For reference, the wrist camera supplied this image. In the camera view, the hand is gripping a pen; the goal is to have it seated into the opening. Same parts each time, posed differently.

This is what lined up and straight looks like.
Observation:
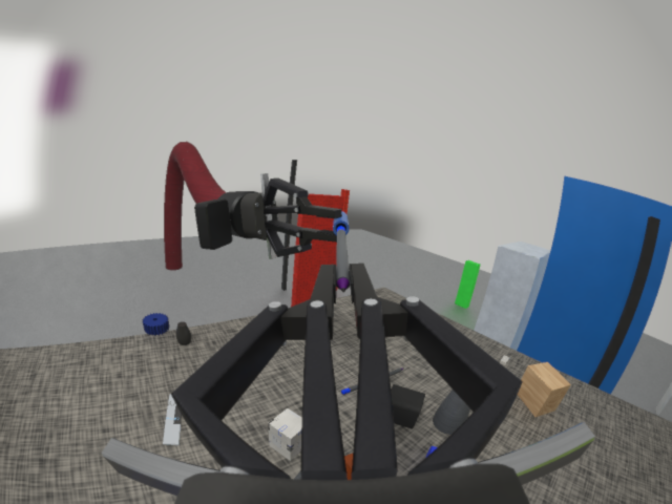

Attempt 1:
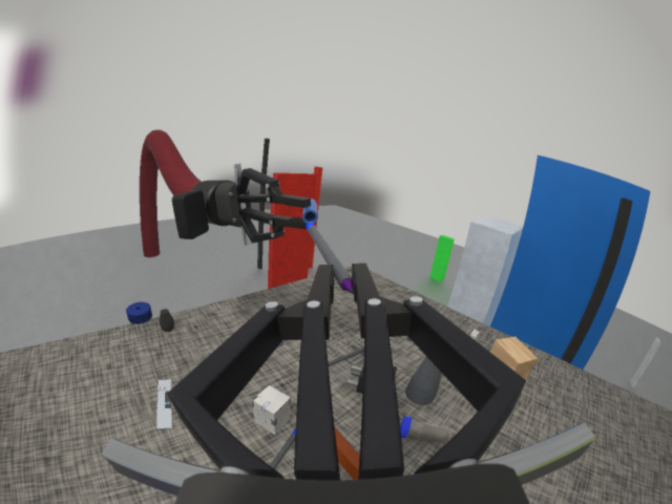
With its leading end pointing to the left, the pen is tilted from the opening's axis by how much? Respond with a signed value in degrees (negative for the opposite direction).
9

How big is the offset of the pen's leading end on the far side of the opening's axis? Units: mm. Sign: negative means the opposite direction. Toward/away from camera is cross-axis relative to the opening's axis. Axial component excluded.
0

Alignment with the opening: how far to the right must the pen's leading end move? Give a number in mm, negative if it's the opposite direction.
0

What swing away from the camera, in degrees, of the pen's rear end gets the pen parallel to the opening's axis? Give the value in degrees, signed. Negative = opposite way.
3

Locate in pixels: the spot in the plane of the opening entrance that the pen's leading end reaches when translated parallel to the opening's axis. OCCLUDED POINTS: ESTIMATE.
[310, 217]

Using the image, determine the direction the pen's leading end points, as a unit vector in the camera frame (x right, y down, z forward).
[-0.24, -0.33, 0.91]

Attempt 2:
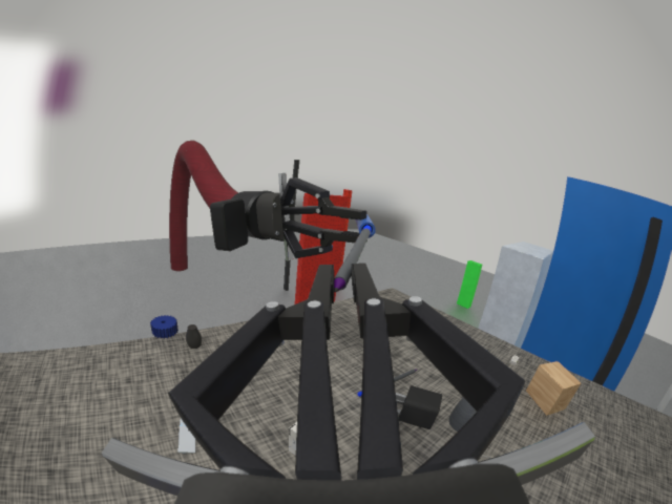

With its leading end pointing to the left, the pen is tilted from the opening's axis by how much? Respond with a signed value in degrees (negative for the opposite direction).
-12

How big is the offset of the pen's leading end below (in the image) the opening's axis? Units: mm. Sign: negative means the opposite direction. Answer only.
-2

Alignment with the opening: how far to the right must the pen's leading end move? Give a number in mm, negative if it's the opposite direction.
0

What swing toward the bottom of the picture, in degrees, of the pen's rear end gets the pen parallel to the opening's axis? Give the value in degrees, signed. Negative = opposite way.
-1

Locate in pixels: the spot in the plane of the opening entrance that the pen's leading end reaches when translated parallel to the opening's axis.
[367, 228]

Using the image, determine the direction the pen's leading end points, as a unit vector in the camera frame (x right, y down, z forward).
[0.22, -0.30, 0.93]
